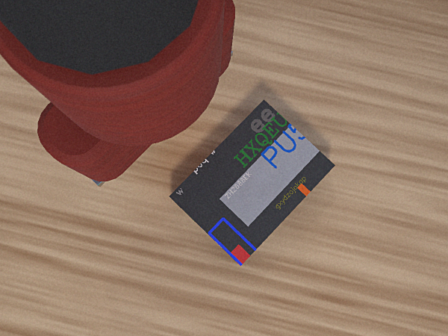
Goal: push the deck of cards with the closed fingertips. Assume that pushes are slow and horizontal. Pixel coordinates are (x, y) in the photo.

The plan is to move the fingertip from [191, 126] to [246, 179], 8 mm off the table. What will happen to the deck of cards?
It slides along with almost no turn.
